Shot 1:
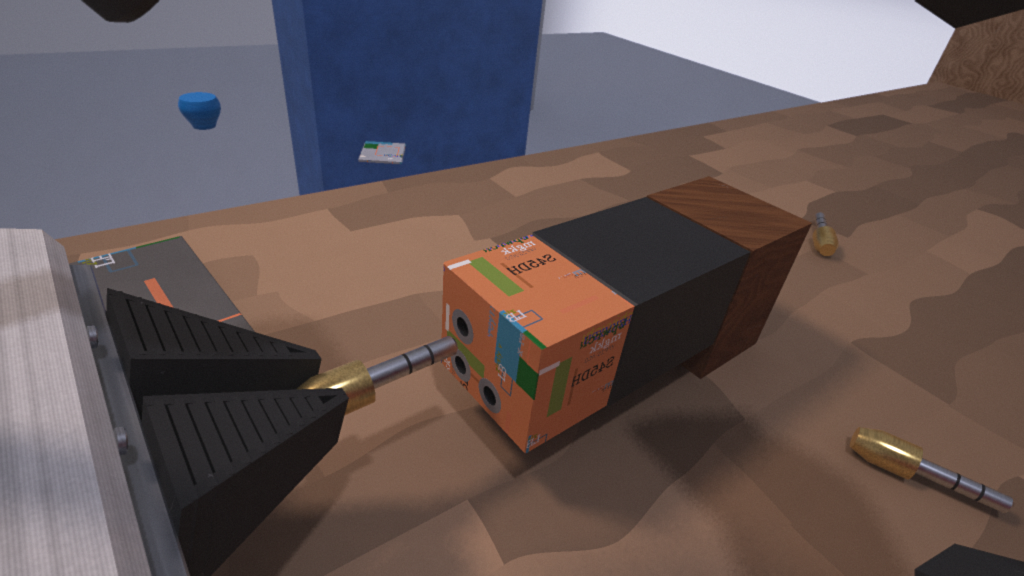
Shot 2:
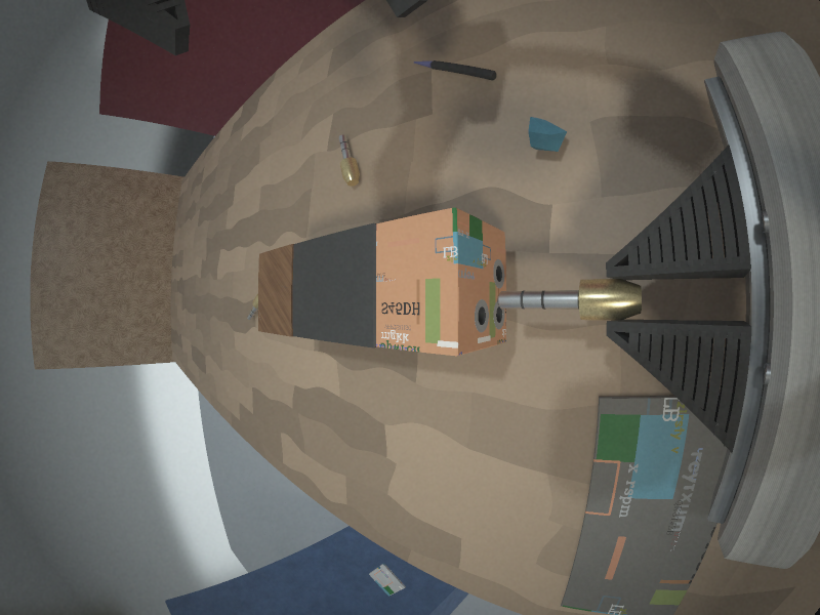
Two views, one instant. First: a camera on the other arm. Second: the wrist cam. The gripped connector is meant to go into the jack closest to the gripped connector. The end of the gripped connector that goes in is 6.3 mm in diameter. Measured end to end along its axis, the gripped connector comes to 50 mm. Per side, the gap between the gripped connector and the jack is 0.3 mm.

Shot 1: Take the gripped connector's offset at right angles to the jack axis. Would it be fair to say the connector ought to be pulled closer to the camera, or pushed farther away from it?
pushed
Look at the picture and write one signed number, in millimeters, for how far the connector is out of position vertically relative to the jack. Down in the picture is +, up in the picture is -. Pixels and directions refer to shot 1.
+4.1 mm
